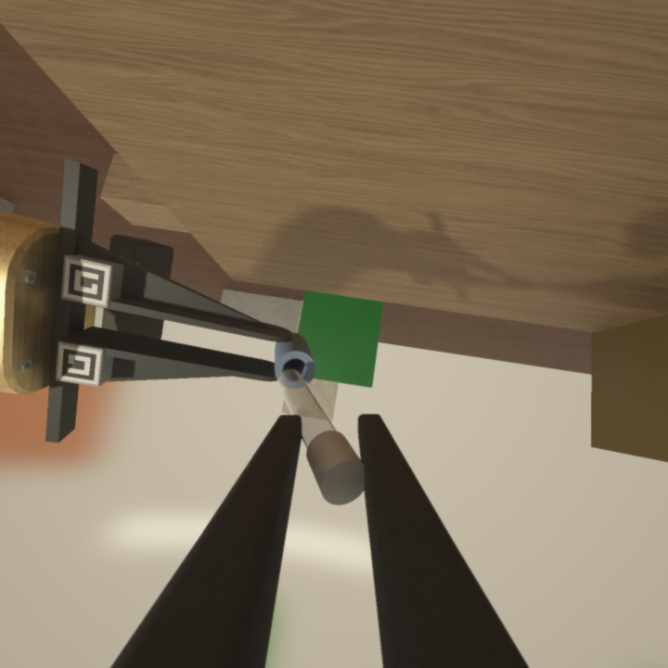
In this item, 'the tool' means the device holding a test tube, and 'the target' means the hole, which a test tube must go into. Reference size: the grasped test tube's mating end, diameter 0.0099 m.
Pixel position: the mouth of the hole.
(295, 370)
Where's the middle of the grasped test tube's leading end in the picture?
(289, 379)
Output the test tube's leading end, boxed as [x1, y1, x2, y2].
[278, 369, 299, 389]
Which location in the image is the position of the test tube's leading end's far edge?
(290, 389)
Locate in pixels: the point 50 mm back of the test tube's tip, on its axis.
(325, 447)
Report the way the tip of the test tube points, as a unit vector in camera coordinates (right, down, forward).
[-0.33, -0.25, 0.91]
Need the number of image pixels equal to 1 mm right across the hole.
2.3
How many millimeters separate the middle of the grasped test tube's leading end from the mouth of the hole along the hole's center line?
7.5 mm
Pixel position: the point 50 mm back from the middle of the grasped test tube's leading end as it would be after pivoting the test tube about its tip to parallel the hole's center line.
(297, 453)
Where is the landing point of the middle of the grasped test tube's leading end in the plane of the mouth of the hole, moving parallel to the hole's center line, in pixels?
(288, 372)
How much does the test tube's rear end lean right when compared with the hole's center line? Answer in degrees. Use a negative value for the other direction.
9
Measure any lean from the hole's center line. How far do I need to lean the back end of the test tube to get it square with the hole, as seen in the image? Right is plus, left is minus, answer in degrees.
-9°
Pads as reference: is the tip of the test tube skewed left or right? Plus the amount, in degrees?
left, 20 deg
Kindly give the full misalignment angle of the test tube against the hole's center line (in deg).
9 deg
